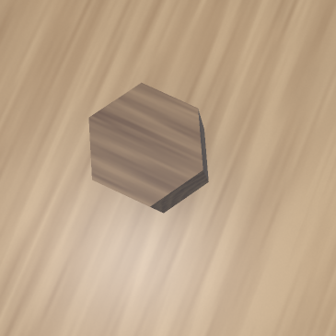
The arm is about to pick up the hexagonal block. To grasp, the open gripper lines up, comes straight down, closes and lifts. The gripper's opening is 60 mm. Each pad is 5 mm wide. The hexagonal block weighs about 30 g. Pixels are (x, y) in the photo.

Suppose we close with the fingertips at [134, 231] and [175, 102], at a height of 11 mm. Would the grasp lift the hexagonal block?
Yes.
